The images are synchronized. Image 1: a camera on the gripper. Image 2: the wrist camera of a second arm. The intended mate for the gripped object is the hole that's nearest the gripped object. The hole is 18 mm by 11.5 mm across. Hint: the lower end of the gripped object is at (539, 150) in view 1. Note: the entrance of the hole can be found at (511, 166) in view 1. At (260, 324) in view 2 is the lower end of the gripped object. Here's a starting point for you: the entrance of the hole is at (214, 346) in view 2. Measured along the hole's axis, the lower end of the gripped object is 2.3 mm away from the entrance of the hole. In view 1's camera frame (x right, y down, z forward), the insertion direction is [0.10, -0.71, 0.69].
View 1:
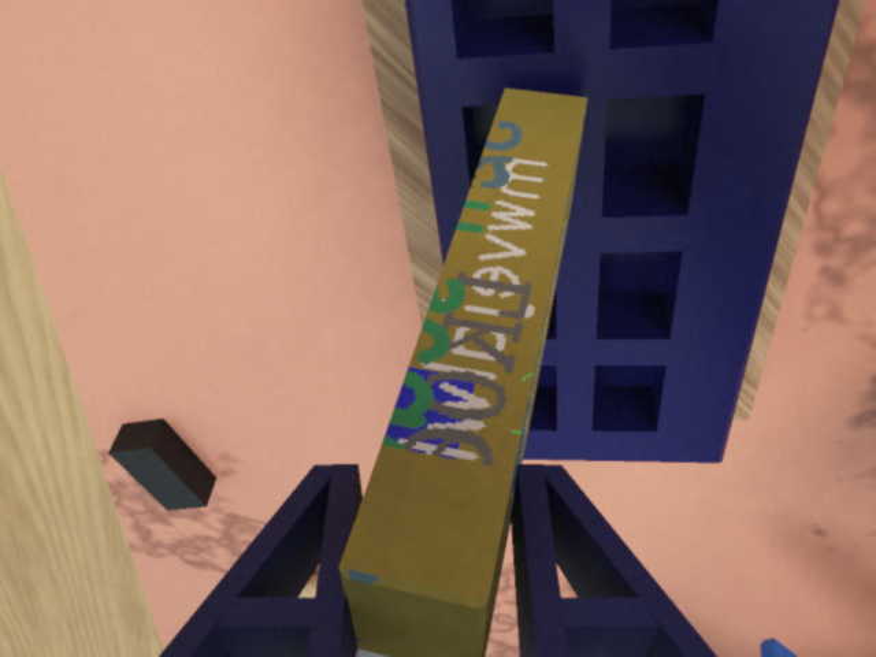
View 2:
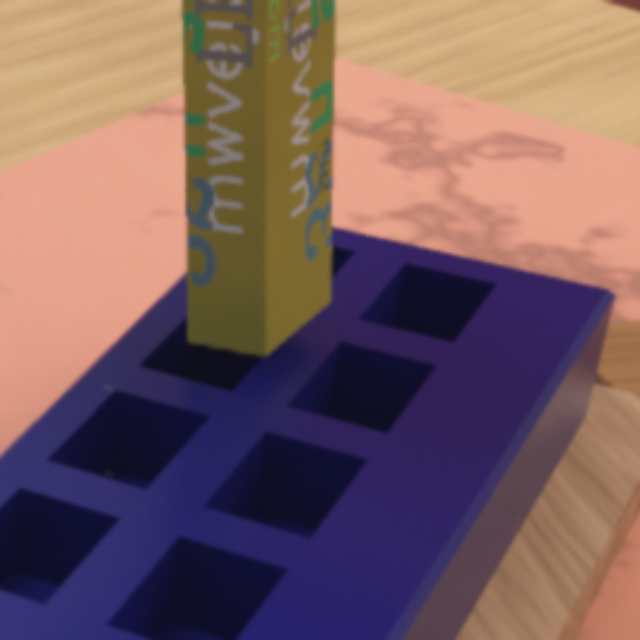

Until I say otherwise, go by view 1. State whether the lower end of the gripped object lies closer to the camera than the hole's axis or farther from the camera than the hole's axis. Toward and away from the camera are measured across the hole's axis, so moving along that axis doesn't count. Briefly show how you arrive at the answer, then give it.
View 1: leading end at (539, 150), hole at (511, 166)
View 2: leading end at (260, 324), hole at (214, 346)
Let g be the gap along the axis, d the offset away from view 1's camera, and s the offset to the right in view 1
s ≈ 3.6 mm
In view 1 it looks -2.1 mm out along the axis: 0.55 g + 0.83 d - 0.03 s = -2.1
In view 2 it looks 3.1 mm out along the axis: 0.89 g - 0.43 d - 0.18 s = 3.1
Solving: g = 2.3 mm, d = -3.9 mm
=> Closer

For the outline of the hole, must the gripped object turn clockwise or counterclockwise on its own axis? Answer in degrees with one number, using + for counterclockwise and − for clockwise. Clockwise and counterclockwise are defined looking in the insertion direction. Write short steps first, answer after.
Across its leading end, its midline runs from (504, 145) to (575, 154)
Matched to the hole, that would run from (504, 149) to (575, 151)
So it's rolled about 7° clockwise
=> 7

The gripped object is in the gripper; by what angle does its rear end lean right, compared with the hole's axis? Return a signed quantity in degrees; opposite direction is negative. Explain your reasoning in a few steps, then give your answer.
Leading end at (539, 150)
50 mm back along its center line: (454, 483)
If it were straight, that would be at (534, 490)
The difference has a component of 80.3 px left
At about 12.28 px/mm, that's 80.3 / 12.28 = 6.5 mm
Its rear end leans asin(6.5 / 50) = 7° that way, so its leading end points right
=> -7
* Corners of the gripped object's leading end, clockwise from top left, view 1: (508, 90), (583, 98), (568, 204), (501, 195)
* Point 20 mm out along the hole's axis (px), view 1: (504, 264)
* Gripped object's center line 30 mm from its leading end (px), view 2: (260, 73)
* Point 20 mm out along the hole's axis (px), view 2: (234, 187)
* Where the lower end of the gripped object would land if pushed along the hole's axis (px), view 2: (257, 342)
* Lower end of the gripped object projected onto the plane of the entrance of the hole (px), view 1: (540, 140)
